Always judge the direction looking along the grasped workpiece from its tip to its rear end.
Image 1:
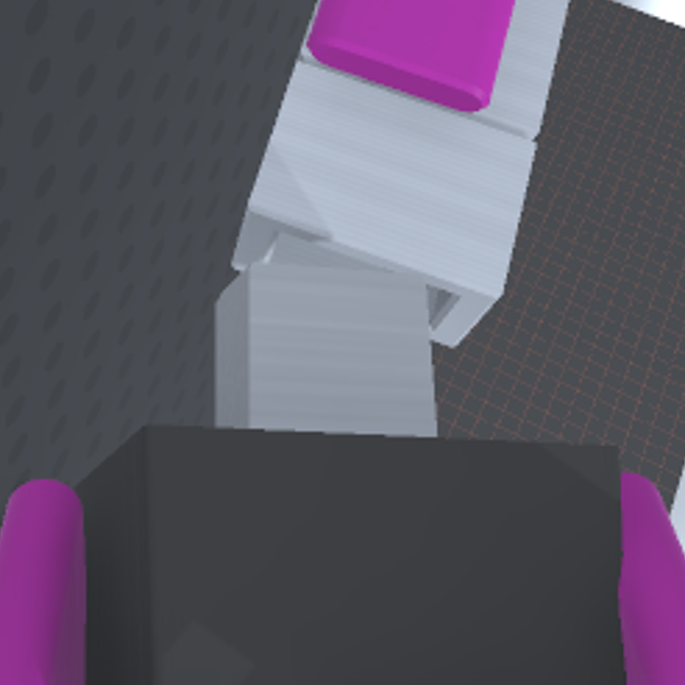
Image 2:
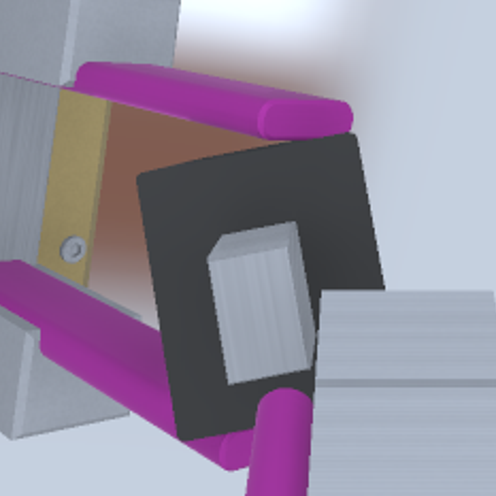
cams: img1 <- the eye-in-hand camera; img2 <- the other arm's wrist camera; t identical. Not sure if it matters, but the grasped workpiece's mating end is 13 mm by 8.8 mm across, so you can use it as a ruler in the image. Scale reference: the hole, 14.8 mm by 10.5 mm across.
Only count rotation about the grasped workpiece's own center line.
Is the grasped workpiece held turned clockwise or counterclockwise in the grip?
counterclockwise
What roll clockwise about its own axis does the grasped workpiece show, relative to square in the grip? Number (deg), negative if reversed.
-17
